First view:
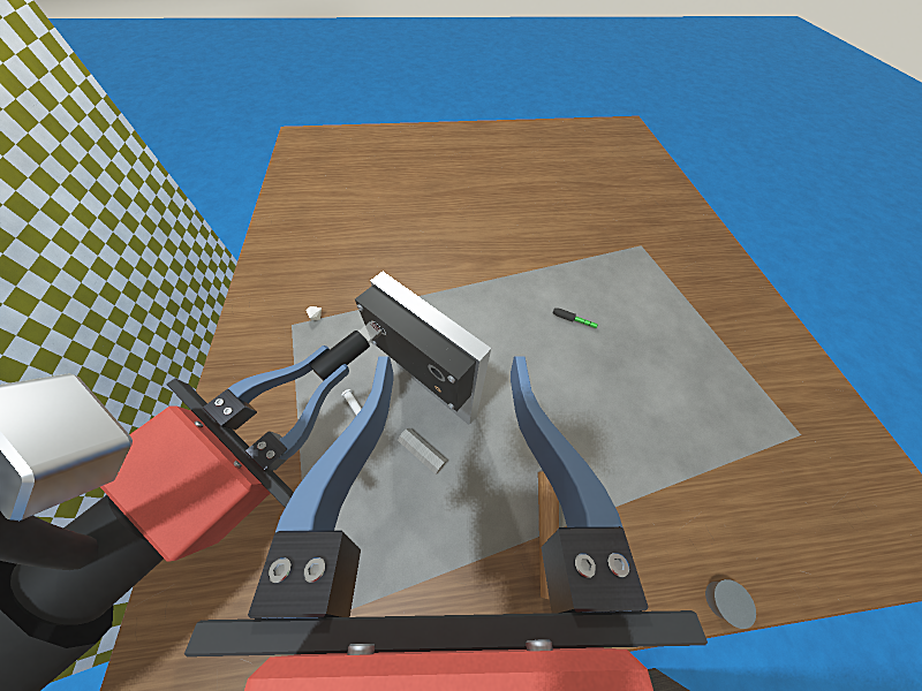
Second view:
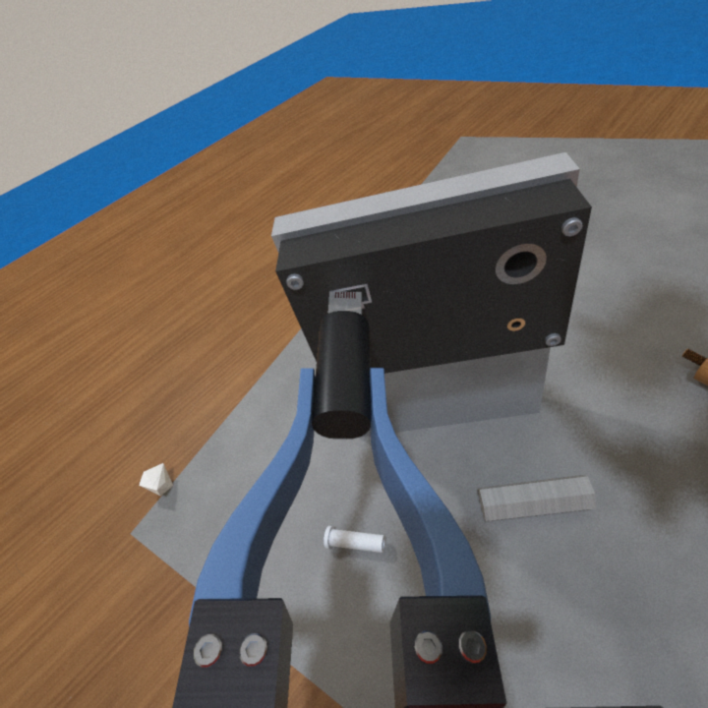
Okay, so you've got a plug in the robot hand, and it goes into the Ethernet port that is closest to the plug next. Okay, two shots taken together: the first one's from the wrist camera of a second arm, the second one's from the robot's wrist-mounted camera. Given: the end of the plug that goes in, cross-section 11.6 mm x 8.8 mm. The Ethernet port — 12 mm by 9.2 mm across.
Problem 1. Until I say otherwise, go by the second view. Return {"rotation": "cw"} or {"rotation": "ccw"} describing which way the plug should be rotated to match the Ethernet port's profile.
{"rotation": "ccw"}
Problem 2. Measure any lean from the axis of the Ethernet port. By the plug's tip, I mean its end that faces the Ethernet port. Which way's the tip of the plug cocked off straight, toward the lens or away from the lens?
Away
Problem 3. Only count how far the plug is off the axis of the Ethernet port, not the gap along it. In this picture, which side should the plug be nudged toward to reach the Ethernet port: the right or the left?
It should be nudged toward the right.
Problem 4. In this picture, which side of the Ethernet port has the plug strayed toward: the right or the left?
It has strayed toward the left.
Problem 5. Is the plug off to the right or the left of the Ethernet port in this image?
The left
